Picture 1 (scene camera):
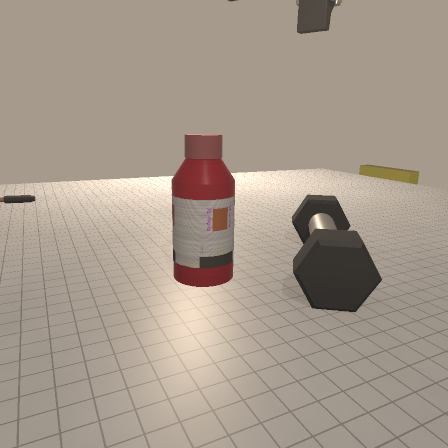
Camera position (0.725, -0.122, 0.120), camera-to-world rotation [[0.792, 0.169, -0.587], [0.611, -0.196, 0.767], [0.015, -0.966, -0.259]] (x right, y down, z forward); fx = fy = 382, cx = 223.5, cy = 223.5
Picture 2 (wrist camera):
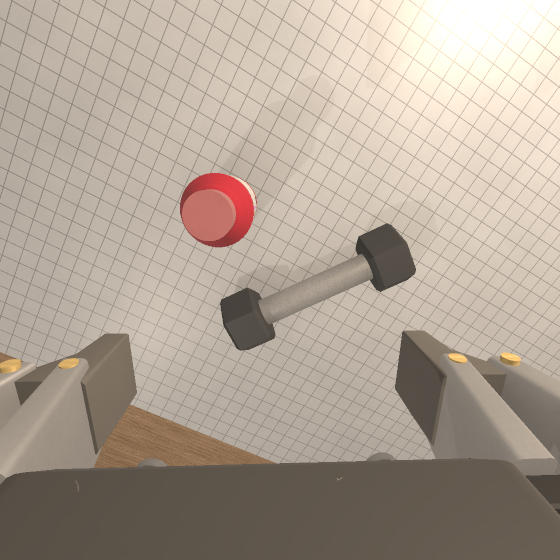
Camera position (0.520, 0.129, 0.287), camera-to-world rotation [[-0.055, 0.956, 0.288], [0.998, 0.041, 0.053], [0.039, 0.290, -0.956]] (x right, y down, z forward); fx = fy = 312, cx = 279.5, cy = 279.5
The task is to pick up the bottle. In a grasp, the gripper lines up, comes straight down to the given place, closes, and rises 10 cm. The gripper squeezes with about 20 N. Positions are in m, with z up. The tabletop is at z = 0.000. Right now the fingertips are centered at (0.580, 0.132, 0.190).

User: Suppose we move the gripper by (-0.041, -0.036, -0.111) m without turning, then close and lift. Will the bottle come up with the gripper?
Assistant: Yes.
